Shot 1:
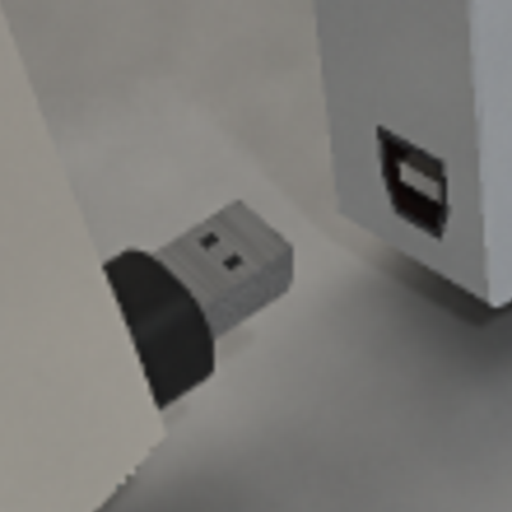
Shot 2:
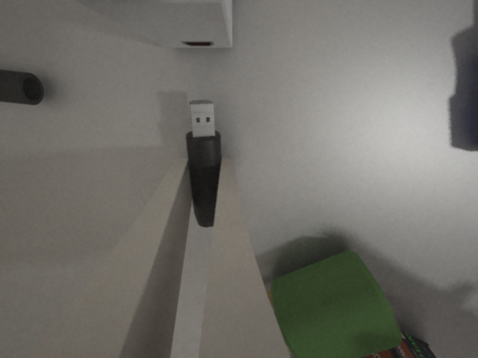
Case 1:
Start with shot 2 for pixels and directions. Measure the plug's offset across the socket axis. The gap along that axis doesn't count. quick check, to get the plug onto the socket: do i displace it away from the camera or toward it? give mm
away from the camera, 1.3 mm

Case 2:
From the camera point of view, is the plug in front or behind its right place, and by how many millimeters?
In front, 1.3 mm

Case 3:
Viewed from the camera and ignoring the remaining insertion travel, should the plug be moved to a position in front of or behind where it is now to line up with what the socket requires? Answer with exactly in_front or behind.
behind

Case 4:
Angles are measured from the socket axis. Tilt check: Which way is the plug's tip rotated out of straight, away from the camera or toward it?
The tip is rotated 6° toward the camera.

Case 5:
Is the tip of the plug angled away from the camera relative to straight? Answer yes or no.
no

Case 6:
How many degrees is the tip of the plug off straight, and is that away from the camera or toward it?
6°, toward the camera
